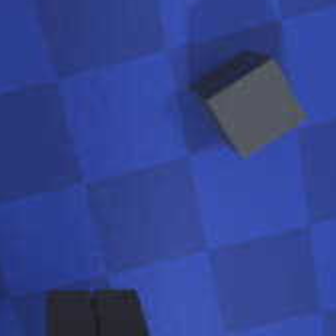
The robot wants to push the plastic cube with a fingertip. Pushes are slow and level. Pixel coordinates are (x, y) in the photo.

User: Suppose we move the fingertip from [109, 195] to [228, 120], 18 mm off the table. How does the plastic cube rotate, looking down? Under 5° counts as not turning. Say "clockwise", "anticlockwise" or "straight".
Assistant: straight
